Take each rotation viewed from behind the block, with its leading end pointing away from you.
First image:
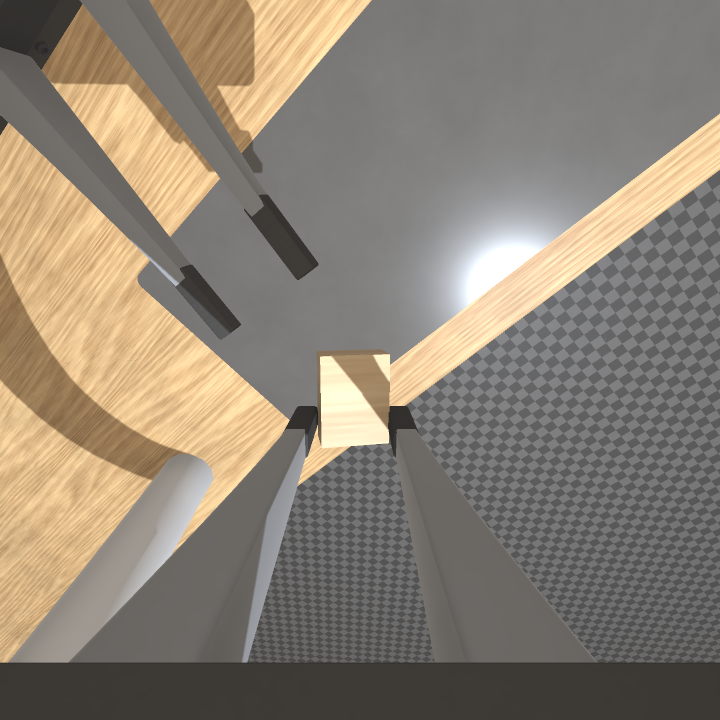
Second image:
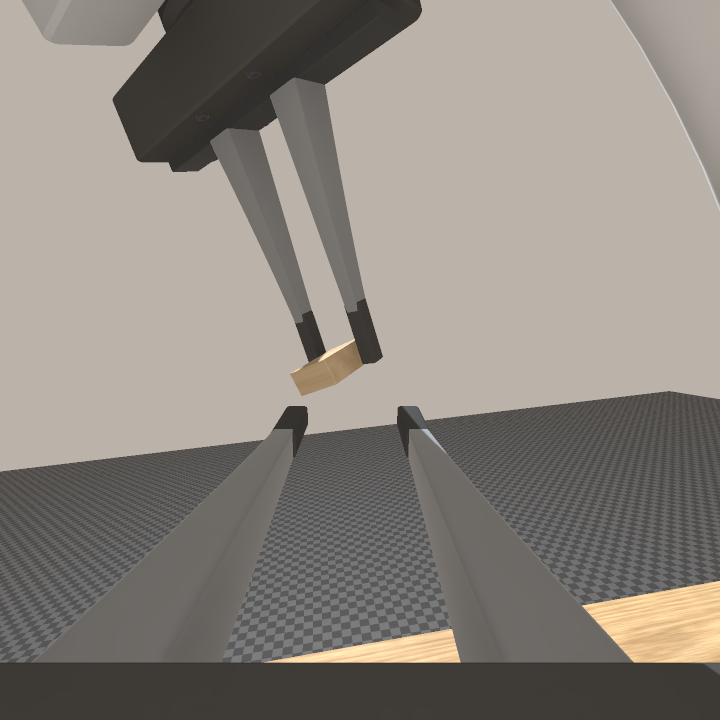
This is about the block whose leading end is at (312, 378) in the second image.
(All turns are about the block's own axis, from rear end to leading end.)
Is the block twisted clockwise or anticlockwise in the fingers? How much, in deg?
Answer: Clockwise, 12°
